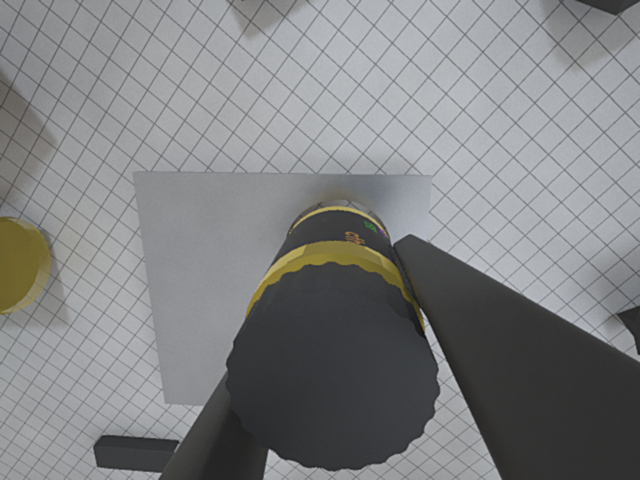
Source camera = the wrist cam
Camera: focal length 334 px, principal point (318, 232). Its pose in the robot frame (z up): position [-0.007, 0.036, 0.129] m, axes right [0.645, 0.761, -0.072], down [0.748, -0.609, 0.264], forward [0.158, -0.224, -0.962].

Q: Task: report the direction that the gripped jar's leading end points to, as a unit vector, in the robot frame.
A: [0.00, 0.00, -1.00]
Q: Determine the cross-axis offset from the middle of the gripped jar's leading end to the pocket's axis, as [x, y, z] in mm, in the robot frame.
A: [1.2, -1.1, 0.0]
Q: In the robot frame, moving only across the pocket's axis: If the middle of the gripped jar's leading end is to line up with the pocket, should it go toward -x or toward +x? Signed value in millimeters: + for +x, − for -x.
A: 1.2
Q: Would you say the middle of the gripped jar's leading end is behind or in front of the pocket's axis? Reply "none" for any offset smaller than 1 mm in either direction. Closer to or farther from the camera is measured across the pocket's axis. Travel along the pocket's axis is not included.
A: In front
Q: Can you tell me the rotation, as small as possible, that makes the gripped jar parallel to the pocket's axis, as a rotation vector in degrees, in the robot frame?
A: [0, 0, 0]
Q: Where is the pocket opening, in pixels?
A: (337, 252)
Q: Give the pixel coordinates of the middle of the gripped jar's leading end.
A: (337, 258)
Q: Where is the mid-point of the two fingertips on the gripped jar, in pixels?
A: (337, 299)
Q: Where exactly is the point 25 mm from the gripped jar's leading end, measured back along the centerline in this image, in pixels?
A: (335, 289)
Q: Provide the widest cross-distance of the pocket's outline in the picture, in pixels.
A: 107
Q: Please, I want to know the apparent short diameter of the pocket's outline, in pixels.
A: 101
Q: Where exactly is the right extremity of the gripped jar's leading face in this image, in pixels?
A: (385, 261)
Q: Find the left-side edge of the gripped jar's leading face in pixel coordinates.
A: (289, 255)
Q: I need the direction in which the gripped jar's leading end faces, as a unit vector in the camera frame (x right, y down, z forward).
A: [0.07, -0.26, 0.96]
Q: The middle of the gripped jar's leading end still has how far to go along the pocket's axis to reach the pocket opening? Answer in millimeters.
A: 10.6 mm
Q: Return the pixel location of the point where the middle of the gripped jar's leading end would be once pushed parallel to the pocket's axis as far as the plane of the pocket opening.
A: (337, 248)
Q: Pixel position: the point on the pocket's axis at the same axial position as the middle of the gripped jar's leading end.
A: (336, 262)
